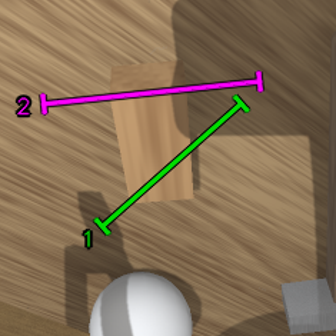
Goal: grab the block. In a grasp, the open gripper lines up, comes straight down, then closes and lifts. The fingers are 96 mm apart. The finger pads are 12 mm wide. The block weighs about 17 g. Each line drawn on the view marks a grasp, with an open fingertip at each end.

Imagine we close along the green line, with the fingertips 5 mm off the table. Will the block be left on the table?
Yes
